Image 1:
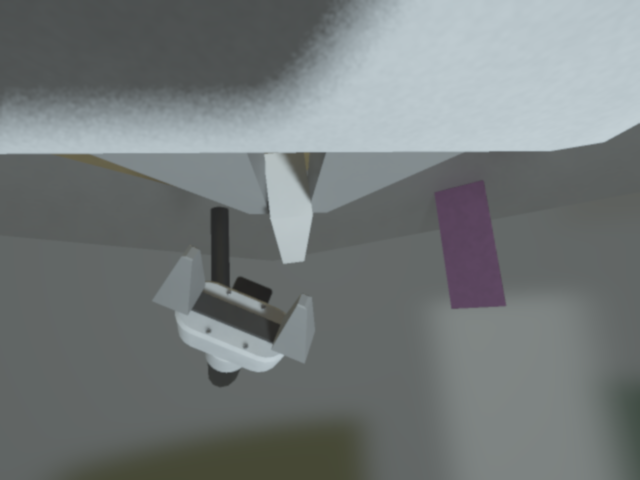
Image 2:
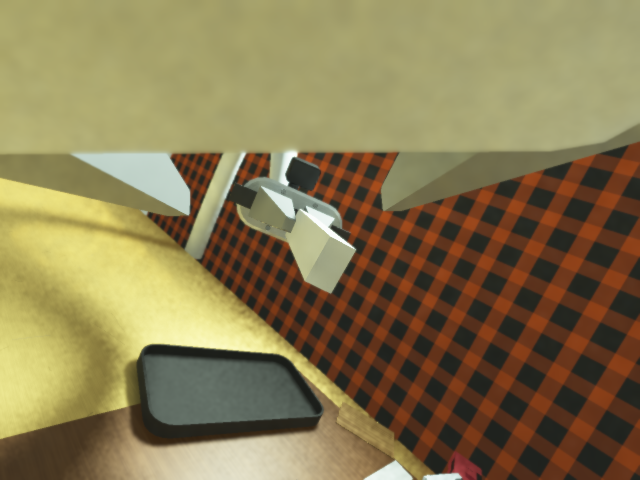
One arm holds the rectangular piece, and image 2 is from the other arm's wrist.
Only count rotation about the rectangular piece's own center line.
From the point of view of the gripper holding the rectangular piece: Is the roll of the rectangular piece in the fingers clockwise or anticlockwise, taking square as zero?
anticlockwise
